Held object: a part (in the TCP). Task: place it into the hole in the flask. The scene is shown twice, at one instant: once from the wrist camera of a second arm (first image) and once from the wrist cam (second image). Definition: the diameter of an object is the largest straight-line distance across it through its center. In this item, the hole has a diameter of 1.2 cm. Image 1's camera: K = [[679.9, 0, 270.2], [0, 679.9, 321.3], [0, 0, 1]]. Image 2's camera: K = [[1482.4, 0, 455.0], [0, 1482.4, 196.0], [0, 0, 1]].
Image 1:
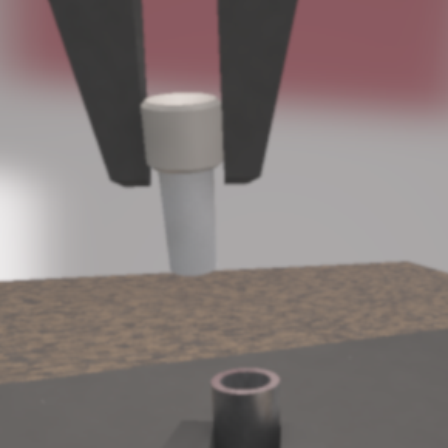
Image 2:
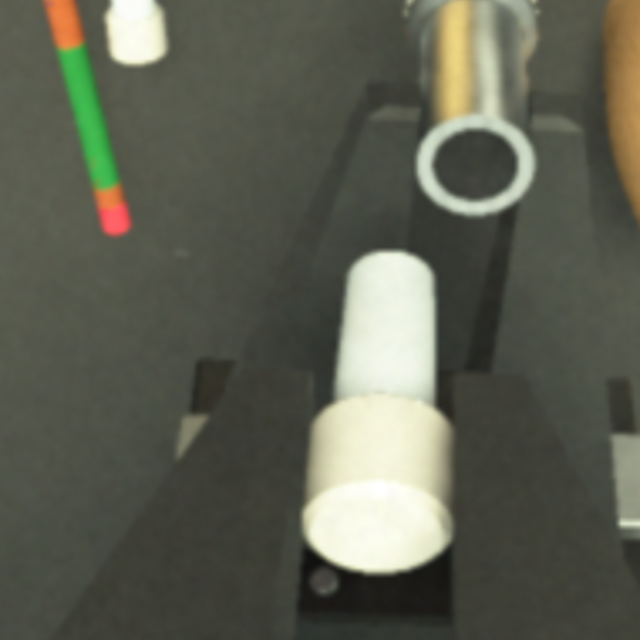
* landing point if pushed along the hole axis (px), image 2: (397, 161)
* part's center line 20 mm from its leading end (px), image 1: (186, 177)
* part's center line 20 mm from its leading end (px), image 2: (383, 413)
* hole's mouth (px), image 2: (475, 165)

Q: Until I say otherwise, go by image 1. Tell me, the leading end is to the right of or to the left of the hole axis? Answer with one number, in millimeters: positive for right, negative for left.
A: -10.6
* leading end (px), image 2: (390, 281)
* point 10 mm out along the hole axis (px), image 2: (476, 206)
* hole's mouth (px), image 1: (245, 380)
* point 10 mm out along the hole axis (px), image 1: (244, 339)
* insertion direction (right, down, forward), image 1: [0.02, 0.96, 0.29]
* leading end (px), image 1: (193, 266)
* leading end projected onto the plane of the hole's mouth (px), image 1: (199, 381)
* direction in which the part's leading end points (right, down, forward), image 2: [0.01, -0.69, 0.72]

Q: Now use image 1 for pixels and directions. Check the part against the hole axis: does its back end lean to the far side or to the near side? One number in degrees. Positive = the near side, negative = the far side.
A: 10

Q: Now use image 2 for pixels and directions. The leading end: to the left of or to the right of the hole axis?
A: left
